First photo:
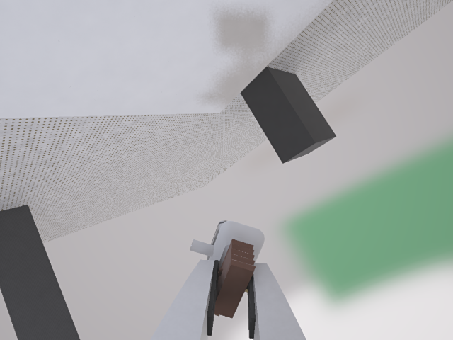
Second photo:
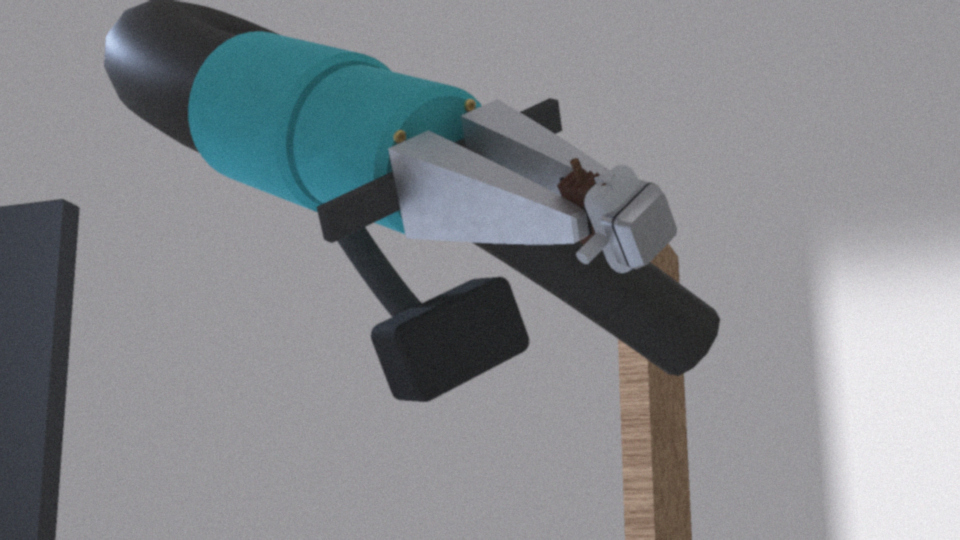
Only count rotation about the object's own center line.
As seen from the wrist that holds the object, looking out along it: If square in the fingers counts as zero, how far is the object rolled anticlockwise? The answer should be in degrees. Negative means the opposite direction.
-17
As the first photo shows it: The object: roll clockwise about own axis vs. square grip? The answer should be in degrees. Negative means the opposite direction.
17
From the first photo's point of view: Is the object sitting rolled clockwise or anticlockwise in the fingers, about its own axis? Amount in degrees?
clockwise, 17 deg
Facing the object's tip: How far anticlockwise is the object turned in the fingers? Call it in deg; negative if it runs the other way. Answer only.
17
